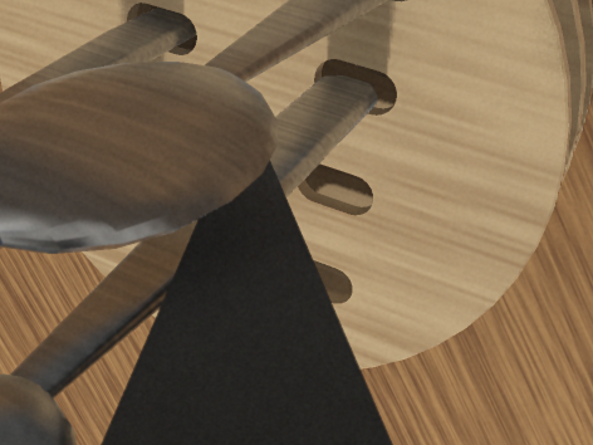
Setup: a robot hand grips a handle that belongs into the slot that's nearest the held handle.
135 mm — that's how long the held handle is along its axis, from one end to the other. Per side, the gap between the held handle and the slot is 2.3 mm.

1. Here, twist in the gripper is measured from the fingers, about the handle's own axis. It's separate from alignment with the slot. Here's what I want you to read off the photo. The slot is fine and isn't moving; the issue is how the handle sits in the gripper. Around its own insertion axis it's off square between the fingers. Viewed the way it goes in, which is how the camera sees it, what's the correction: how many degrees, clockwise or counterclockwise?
8 degrees counterclockwise
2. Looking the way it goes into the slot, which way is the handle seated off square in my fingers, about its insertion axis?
Clockwise
